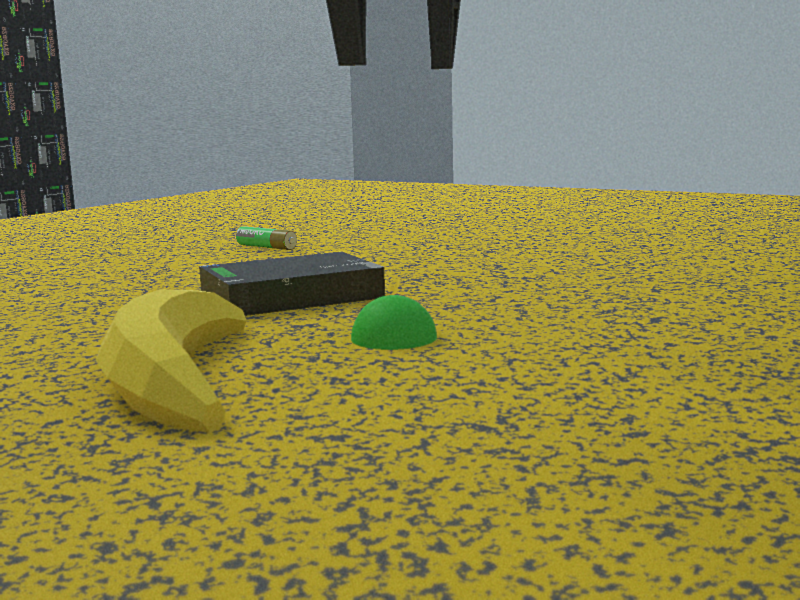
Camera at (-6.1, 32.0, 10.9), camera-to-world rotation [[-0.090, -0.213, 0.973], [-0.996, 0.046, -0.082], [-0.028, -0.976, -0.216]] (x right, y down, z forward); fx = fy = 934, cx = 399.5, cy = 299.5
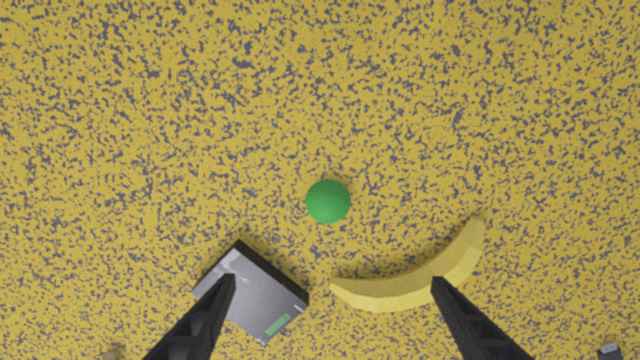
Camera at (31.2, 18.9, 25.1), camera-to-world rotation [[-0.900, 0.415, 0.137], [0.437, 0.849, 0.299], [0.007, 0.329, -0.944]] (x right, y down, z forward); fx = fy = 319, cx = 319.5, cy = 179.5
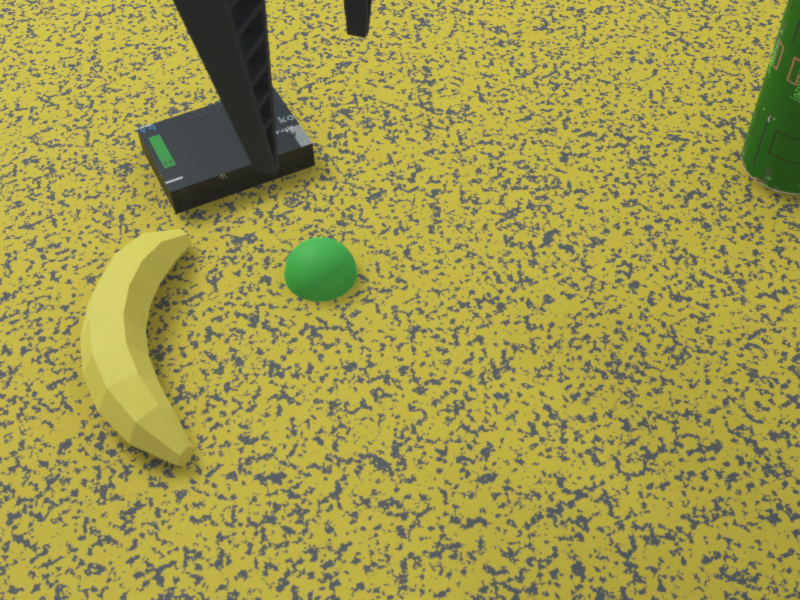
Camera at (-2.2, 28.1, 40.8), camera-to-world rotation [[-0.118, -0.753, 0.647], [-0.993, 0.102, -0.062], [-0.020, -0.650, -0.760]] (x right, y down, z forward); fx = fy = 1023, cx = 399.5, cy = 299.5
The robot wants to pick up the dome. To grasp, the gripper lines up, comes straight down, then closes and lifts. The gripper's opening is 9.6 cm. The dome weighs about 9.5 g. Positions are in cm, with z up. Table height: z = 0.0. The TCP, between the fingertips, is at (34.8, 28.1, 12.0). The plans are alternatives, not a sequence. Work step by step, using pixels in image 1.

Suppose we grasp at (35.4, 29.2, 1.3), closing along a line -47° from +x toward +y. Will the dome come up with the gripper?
Open fingertips: (307, 331) and (451, 292)
Their height above the table: 1.3 cm
Way in: clear.
The fingers overlap it by 0.7 cm from their tips.
They meet a corner or a slope.
That's too steep for friction to hold.
Answer: No

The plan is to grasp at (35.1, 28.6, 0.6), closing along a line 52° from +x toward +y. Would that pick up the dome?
Open fingertips: (315, 315) and (492, 338)
Their height above the table: 0.6 cm
Way in: clear.
The fingers overlap it by 1.4 cm from their tips.
Width at the pads: 3.7 cm
Once gripped, the pads press on it about 20° from head-on.
Weight: about 9.5 g
Center of mass: (393, 322), 0.2 cm horizontally from the middle of where it's gripped
The pads can hold that.
Answer: Yes.

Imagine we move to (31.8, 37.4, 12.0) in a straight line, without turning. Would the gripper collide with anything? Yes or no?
Path of the gripper's tip: (402, 67) to (172, 71)
Height above the table: 12.0 cm to 12.0 cm
Nothing is in the way.
Answer: No
